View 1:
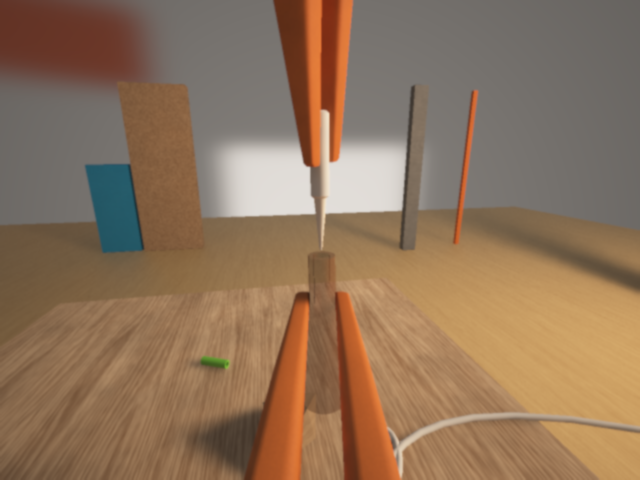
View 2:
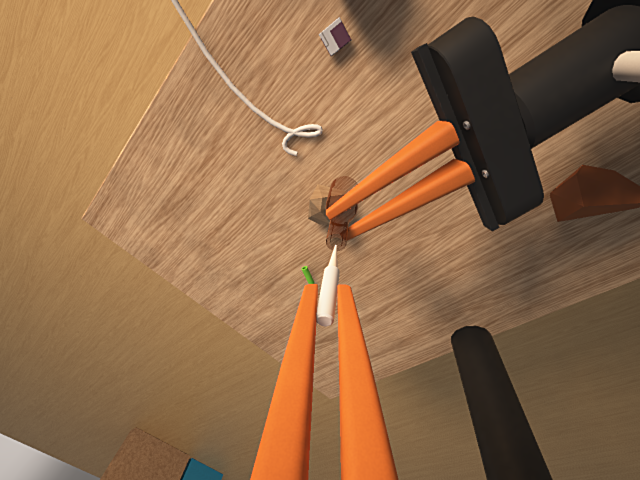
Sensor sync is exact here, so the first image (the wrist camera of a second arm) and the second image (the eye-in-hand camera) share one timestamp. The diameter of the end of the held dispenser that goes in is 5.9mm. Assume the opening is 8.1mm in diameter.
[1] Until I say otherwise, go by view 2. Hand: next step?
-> It's lined up and straight, so push it straight in.
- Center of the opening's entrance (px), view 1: (321, 255)
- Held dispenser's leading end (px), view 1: (320, 249)
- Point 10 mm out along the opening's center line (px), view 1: (321, 235)
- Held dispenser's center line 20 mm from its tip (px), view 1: (320, 208)
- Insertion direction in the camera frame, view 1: [0.02, 0.96, 0.27]
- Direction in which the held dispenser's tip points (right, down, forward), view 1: [0.02, 0.96, 0.27]
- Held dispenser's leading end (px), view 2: (336, 245)
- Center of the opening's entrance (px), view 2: (336, 242)
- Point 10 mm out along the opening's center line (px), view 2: (334, 251)
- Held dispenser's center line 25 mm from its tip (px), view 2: (332, 270)
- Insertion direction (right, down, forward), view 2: [0.13, -0.55, 0.83]
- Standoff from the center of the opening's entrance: 2.8 mm
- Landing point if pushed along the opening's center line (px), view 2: (336, 243)
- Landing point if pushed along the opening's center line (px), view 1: (320, 255)

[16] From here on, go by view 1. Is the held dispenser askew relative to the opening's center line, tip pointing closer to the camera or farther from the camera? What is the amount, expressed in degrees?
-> 0 degrees
